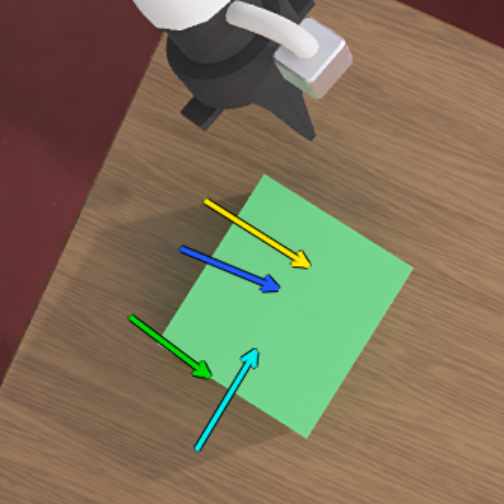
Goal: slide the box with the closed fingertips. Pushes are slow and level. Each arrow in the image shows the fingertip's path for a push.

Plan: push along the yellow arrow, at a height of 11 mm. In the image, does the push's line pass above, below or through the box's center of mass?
Above it

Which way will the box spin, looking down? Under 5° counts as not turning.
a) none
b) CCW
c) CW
c
